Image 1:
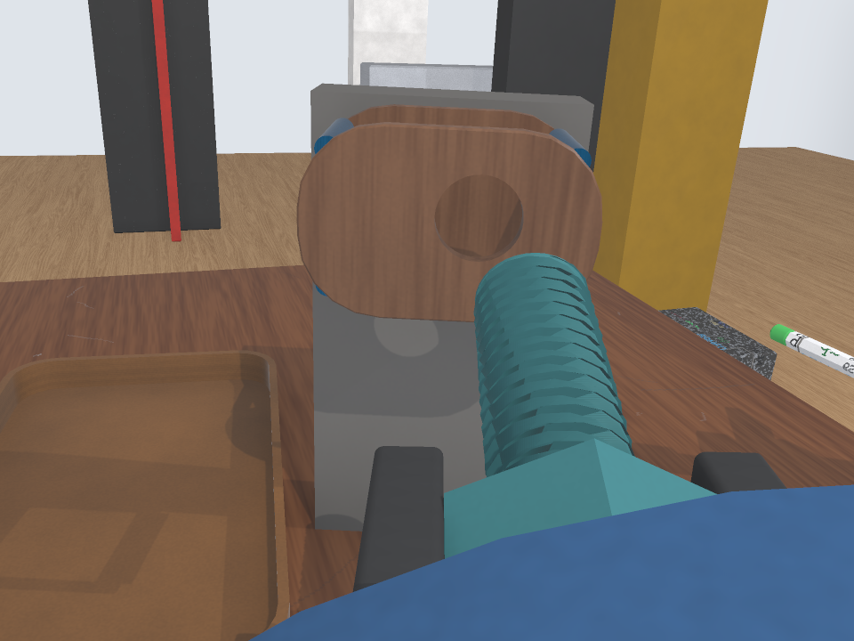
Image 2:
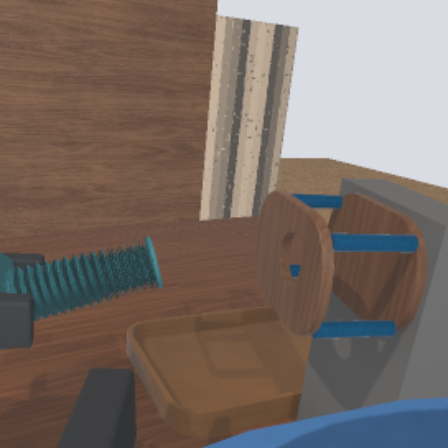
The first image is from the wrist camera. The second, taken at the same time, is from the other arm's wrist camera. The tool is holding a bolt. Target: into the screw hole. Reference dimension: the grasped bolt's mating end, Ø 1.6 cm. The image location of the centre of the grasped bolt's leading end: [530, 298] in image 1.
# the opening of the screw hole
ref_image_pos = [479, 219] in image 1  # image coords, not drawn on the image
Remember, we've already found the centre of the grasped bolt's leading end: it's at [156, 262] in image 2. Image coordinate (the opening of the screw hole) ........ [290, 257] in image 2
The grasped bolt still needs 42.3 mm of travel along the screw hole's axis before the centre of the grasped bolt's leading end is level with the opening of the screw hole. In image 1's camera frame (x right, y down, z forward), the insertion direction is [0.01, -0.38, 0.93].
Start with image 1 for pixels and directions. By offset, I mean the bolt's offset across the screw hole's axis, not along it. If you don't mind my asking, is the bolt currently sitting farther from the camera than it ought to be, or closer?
farther
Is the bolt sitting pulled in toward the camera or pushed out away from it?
Pushed out away from the camera, 1.5 mm.
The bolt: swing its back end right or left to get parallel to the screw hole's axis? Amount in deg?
4° right
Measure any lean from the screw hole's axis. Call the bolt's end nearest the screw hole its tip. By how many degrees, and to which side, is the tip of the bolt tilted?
4° to the right
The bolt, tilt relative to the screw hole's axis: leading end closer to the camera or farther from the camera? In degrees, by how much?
14° closer
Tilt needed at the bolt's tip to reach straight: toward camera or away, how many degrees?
Away, 14°
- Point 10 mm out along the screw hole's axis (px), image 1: [481, 233]
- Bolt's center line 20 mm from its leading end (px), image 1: [547, 398]
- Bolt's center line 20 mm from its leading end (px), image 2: [87, 279]
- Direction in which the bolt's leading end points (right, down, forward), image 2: [0.96, -0.25, 0.11]
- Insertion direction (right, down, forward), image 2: [0.98, 0.00, 0.21]
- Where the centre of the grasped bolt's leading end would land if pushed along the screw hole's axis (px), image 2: [295, 263]
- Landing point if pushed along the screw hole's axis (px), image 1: [505, 219]
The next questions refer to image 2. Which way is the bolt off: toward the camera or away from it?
Toward the camera, 4.7 mm.
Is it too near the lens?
Yes
